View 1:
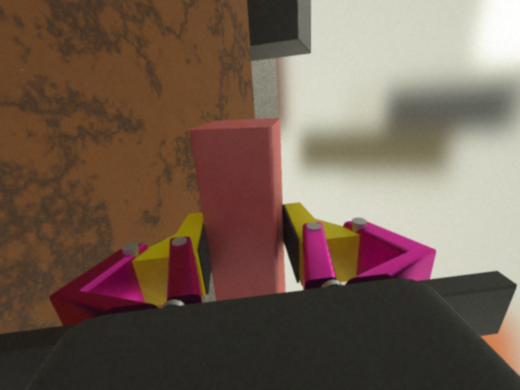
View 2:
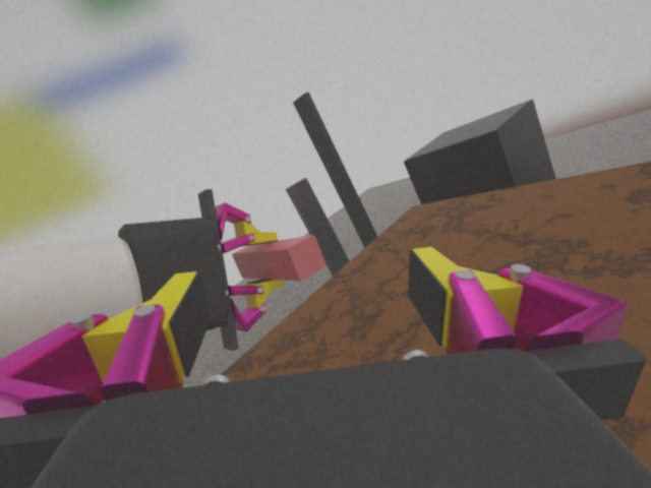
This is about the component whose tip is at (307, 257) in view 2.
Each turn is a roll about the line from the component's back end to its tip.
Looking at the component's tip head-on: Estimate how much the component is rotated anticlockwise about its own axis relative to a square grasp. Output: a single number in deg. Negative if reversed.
16
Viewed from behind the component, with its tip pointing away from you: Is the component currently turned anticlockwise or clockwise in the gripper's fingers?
Clockwise
